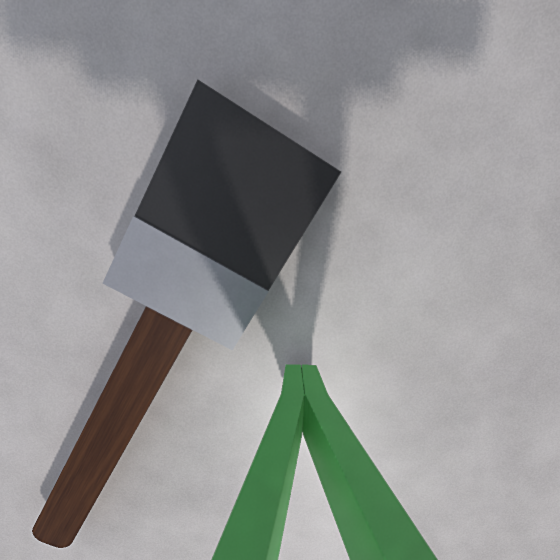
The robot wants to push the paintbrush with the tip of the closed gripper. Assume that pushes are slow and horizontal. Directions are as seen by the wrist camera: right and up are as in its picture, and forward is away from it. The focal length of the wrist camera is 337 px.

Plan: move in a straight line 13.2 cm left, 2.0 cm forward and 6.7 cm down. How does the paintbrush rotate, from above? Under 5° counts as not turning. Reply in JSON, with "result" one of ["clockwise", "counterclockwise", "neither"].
{"result": "clockwise"}

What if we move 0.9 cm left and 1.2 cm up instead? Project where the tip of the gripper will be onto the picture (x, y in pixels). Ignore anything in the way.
(277, 351)
